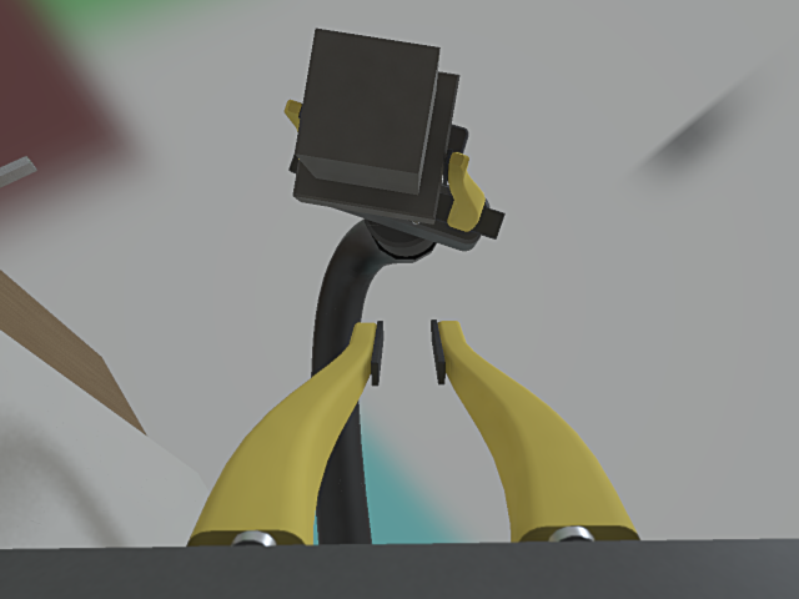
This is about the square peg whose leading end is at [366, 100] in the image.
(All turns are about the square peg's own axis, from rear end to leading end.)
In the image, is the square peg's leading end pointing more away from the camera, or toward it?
Toward

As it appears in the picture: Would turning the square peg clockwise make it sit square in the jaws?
Yes
